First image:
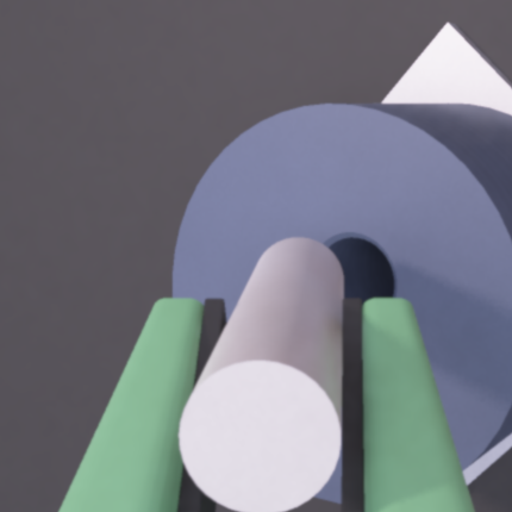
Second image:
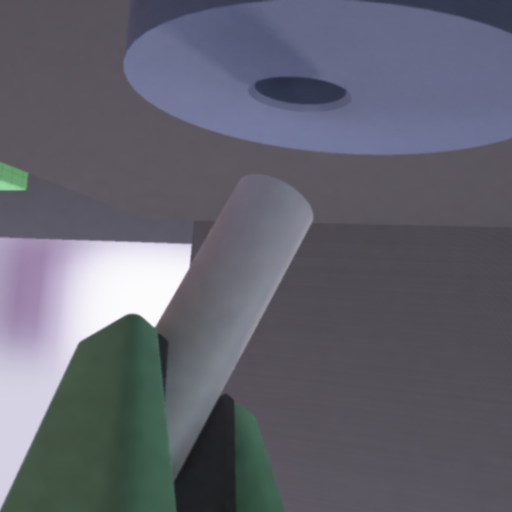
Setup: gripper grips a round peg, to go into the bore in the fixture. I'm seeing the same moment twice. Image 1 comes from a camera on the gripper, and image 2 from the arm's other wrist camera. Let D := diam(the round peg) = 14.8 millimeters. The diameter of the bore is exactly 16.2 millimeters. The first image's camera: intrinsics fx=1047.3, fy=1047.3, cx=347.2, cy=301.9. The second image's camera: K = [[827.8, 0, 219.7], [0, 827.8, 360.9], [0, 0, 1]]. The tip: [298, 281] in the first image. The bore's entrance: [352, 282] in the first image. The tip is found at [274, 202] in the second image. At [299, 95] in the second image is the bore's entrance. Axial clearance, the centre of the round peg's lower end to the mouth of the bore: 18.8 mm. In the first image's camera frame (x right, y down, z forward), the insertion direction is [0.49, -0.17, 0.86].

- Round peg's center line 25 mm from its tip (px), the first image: [290, 314]
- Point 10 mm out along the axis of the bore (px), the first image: [324, 290]
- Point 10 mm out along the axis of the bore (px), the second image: [293, 151]
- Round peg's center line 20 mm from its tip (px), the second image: [224, 293]
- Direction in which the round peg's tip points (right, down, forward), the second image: [0.45, -0.83, 0.33]
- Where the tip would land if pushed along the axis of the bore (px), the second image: [285, 97]
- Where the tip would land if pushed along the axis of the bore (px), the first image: [354, 266]

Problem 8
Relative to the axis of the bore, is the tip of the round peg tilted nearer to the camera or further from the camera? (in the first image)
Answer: Further

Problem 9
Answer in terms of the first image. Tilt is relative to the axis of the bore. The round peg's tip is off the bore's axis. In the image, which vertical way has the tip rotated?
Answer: Up

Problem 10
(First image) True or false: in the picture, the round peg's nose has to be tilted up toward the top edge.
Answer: False

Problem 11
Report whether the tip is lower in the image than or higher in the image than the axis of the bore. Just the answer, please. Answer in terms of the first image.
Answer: Higher

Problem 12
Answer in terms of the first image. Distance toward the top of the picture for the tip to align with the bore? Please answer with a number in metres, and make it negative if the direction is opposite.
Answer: -0.0027

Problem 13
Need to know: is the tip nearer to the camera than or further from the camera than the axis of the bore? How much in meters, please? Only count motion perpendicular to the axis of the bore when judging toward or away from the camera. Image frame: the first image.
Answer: Nearer, 0.0013 m

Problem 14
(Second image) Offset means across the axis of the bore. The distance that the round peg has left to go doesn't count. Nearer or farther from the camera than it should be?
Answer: farther

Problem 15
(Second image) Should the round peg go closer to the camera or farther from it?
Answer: Closer

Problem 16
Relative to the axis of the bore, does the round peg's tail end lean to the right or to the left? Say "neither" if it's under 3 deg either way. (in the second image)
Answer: Left

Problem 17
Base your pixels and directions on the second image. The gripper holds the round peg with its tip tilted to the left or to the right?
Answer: The tip is tilted to the right.
